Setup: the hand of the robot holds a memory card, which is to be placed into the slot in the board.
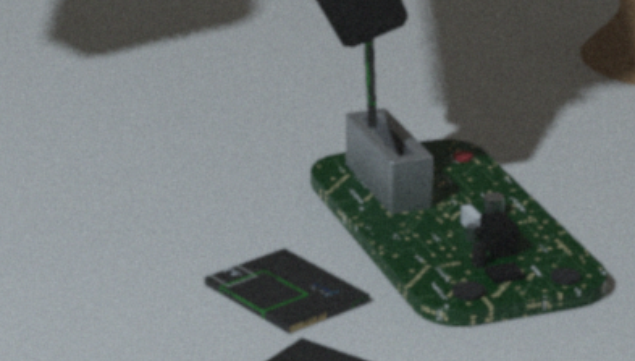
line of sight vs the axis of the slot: 67 deg
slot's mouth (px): (388, 134)
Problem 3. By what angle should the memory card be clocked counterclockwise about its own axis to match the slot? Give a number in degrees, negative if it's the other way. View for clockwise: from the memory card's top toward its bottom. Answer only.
19
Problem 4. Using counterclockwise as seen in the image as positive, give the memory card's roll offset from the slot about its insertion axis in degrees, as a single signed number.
-19
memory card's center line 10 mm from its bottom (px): (369, 69)
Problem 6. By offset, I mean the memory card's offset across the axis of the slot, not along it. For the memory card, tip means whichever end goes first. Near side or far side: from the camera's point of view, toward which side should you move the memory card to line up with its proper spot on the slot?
Far side
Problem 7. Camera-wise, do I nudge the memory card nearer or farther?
farther
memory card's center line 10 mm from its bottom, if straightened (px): (371, 68)
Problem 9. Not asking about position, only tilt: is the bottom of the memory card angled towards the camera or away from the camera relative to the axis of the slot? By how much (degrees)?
away, 4 deg
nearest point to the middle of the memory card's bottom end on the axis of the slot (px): (388, 103)
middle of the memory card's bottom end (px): (371, 106)
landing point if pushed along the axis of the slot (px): (371, 136)
